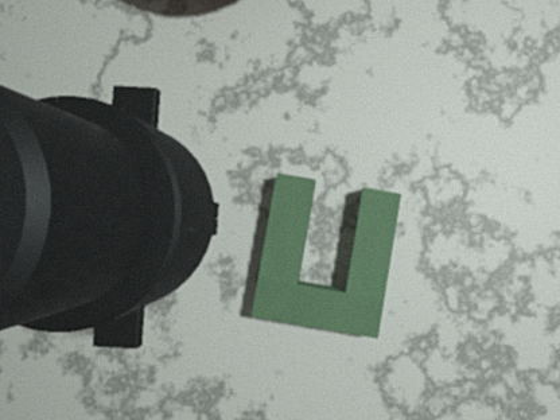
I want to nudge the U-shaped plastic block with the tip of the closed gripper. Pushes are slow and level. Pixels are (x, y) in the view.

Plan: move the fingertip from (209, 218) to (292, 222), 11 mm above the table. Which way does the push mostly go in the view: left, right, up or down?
right

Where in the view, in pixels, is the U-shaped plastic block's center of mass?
(325, 261)

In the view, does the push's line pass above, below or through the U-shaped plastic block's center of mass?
Above it

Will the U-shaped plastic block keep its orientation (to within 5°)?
No
